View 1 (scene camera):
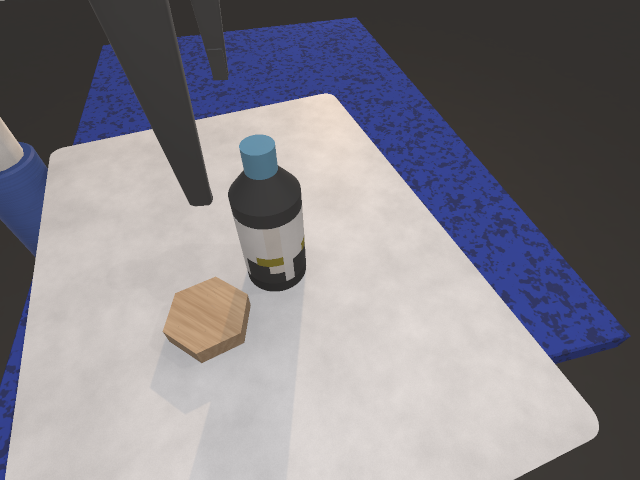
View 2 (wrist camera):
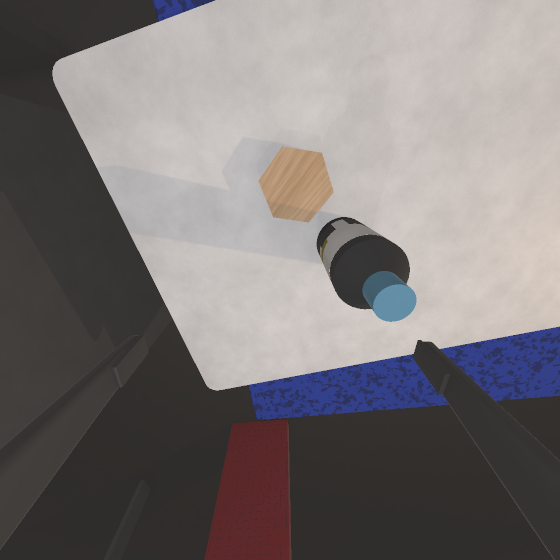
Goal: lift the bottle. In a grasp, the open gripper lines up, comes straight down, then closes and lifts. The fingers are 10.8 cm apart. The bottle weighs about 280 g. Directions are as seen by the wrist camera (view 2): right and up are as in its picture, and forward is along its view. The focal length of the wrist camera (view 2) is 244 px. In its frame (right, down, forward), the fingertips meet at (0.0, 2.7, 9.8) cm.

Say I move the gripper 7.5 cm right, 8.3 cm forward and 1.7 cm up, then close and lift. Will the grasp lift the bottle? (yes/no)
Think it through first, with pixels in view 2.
Open fingertips: (308, 292) and (453, 294)
Their height above the table: 13.6 cm
Way in: clear.
The fingers overlap it by 2.2 cm from their tips.
Width at the pads: 2.7 cm
Once gripped, the pads press on it head-on.
Weight: about 280 g
Center of mass: (356, 259), 0.3 cm horizontally from the middle of where it's gripped
The pads can hold that.
Answer: yes
